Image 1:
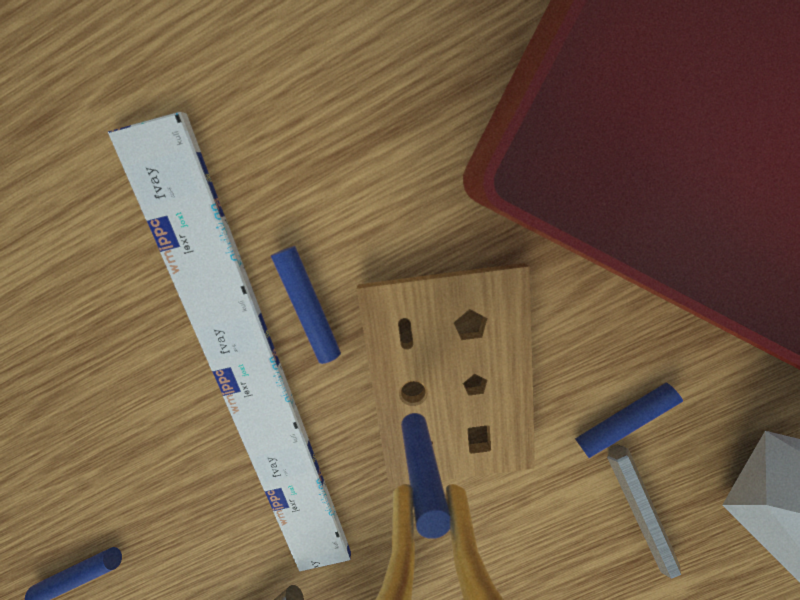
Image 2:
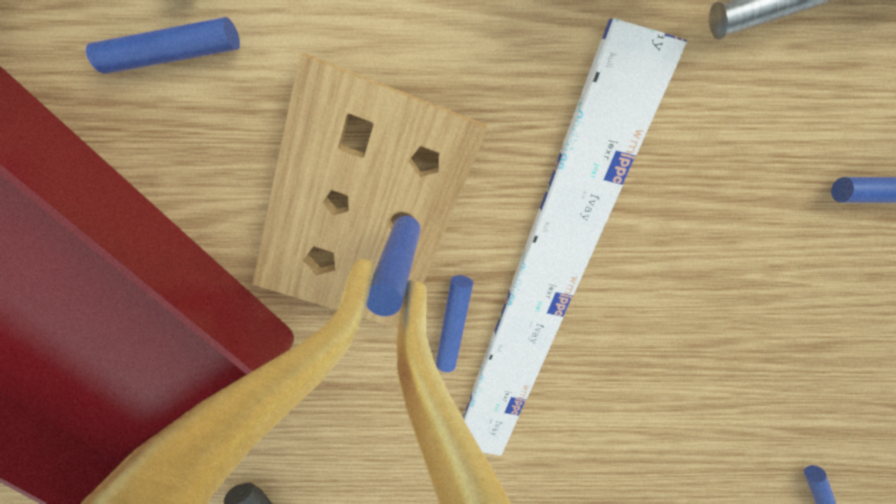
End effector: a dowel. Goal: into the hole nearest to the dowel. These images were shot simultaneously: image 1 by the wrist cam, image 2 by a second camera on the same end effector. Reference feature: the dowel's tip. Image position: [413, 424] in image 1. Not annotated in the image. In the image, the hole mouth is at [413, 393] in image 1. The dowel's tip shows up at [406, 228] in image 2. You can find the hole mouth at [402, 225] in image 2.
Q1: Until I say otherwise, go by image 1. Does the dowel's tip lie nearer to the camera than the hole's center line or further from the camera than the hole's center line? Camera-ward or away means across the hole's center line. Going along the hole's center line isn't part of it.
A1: Further
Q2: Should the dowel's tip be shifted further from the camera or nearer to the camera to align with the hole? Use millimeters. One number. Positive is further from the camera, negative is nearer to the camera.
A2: -4
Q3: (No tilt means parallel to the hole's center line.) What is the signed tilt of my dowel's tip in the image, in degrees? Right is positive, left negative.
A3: -3°
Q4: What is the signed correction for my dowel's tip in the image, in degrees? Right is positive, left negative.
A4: 3°
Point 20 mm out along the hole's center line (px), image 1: [418, 429]
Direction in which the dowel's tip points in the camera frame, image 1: [-0.09, -0.30, 0.95]
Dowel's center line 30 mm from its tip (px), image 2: [389, 281]
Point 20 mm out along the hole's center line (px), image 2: [395, 255]
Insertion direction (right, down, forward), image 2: [0.00, -0.46, 0.89]
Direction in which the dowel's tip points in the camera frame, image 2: [0.05, -0.44, 0.90]
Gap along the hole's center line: 11 mm
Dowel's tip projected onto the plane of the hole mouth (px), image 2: [409, 214]
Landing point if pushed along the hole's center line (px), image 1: [411, 405]
